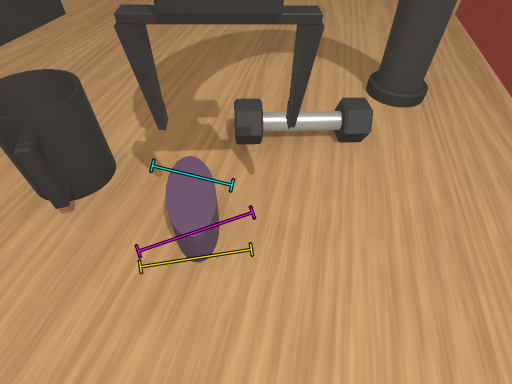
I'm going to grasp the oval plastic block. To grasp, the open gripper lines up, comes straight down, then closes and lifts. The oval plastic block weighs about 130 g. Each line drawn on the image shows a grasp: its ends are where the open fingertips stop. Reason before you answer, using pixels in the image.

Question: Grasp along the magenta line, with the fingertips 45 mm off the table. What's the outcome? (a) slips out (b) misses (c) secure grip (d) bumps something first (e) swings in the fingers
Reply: Open fingertips: (138, 251) and (252, 212)
Way in: clear.
Between the pads: nothing. They close 4 mm short of it.
Answer: b
